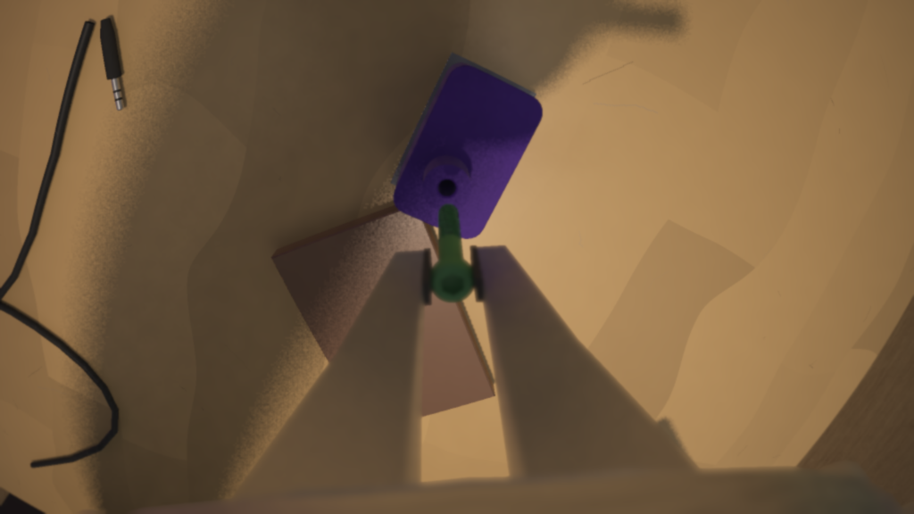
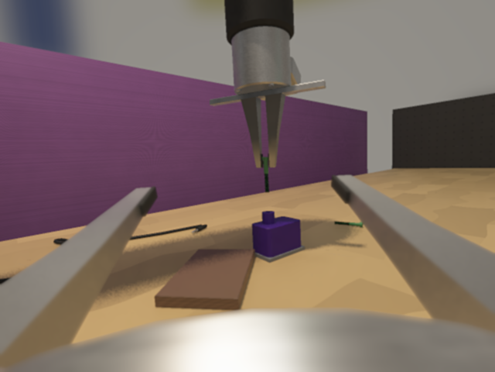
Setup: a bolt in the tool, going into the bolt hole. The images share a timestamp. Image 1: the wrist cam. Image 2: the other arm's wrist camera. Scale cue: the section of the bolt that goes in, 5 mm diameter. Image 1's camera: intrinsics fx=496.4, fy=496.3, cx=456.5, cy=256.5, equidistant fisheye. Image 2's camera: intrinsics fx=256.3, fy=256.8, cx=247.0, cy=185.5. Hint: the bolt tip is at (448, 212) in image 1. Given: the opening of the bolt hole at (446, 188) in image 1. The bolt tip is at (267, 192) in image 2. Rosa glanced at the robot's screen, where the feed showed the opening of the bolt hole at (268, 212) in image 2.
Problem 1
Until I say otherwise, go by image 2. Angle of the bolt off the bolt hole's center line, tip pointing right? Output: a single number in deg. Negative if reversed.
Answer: 0
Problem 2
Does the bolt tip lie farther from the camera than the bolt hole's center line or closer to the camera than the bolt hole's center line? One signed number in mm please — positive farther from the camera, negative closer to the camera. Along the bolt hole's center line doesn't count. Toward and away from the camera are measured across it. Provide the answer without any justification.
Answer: 0
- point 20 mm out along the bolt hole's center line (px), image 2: (267, 194)
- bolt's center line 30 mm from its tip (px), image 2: (265, 164)
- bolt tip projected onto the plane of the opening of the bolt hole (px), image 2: (268, 212)
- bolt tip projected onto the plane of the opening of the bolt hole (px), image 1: (446, 188)
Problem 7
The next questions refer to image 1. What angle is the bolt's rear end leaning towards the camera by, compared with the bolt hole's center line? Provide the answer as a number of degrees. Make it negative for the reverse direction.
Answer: 0
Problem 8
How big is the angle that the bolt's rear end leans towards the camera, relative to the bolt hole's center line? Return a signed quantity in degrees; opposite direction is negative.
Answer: 0
